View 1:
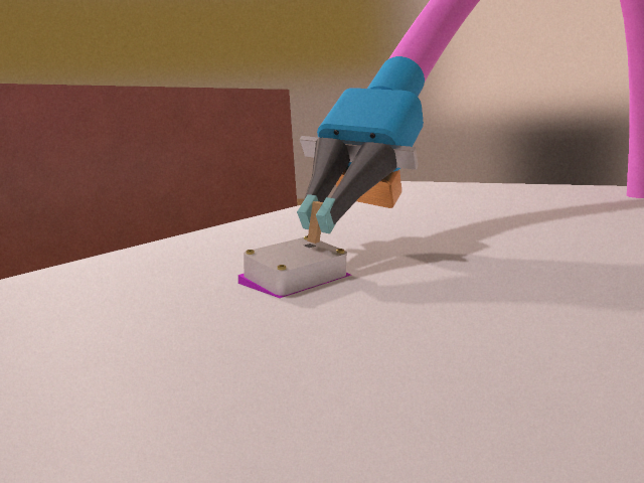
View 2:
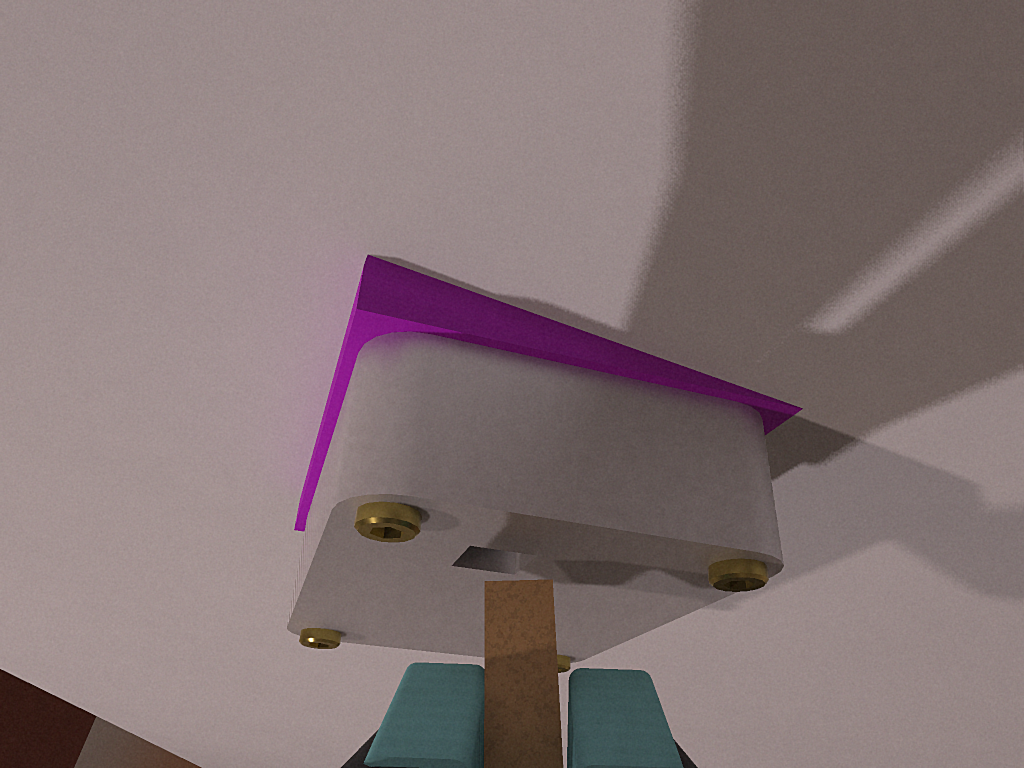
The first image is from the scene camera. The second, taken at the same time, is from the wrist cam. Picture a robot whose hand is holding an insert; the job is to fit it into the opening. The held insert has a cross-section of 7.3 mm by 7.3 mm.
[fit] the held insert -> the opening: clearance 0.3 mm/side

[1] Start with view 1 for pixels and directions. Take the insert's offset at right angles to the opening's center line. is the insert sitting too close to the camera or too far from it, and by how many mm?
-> too close to the camera, 1.2 mm
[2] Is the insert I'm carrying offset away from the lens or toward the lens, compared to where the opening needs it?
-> It's offset toward the lens.
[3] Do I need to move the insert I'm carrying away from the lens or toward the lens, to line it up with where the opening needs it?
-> I need to move it away from the lens.
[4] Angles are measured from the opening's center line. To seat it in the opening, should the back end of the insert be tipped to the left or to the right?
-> left
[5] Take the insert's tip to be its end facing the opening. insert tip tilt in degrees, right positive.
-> -7
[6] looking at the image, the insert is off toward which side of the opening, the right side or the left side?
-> the right side
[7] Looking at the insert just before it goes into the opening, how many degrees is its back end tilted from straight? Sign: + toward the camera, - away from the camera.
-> -5°
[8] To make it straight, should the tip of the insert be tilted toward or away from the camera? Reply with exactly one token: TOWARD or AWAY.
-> AWAY
